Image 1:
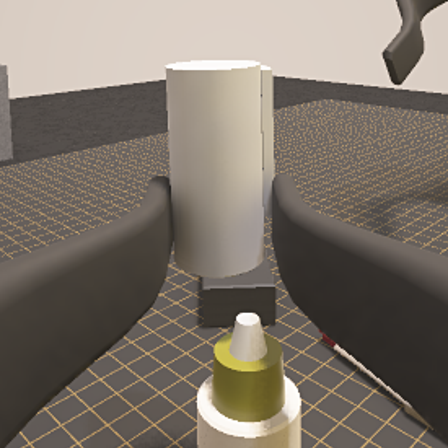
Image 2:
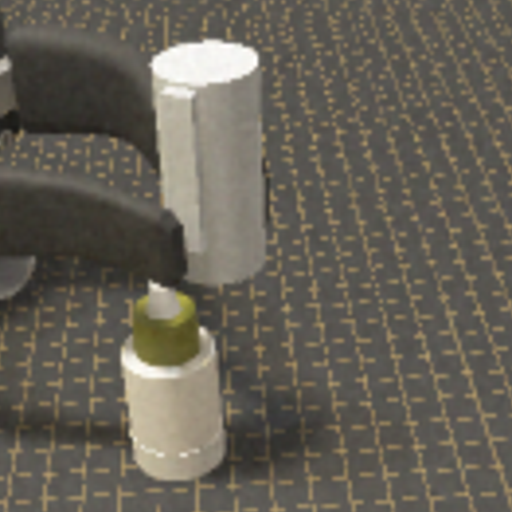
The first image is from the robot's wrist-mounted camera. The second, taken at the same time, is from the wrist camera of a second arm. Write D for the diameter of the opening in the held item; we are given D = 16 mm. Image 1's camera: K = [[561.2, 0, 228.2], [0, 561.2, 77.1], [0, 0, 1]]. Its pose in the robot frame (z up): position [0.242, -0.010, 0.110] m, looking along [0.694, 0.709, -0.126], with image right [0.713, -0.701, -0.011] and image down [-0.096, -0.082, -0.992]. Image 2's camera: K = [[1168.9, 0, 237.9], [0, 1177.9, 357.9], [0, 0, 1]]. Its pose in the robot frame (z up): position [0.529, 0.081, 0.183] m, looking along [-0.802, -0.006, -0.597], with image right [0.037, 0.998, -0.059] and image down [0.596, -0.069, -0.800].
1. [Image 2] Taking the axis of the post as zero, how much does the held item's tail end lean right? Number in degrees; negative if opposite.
+1
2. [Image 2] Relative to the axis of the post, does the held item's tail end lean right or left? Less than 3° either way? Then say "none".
none
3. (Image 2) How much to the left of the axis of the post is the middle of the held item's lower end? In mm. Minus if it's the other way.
-12
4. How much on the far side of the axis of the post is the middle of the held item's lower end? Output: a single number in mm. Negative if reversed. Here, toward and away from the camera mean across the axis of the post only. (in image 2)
-5
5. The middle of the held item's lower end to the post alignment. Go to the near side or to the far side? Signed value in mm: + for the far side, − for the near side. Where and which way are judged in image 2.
+5
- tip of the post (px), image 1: (247, 318)
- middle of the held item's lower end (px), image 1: (219, 256)
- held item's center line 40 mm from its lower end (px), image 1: (213, 76)
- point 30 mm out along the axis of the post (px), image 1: (246, 173)
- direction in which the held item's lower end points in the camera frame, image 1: [0.03, 0.99, 0.12]
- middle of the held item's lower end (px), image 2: (217, 260)
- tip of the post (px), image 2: (160, 283)
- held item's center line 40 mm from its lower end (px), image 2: (205, 75)
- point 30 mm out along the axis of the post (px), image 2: (145, 156)
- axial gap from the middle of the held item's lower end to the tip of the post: 8 mm
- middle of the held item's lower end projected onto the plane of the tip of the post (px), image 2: (220, 290)
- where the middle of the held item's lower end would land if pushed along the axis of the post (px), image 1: (219, 289)
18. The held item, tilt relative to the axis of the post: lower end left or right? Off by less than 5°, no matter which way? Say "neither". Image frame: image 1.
neither
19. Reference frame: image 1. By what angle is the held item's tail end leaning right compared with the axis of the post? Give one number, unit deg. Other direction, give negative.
-1
